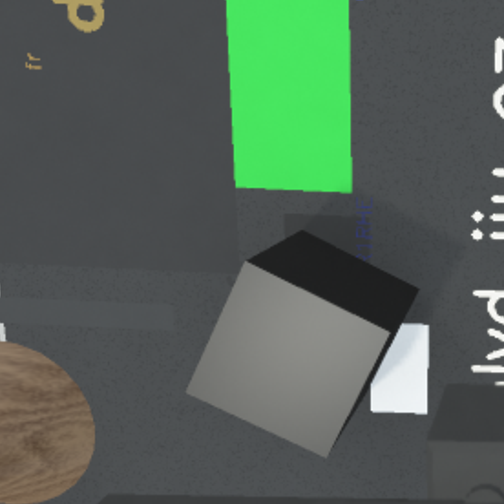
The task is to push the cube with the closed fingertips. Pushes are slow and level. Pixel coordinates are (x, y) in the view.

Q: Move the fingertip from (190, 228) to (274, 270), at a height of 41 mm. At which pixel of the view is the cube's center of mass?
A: (313, 336)

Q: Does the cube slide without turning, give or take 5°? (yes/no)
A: no
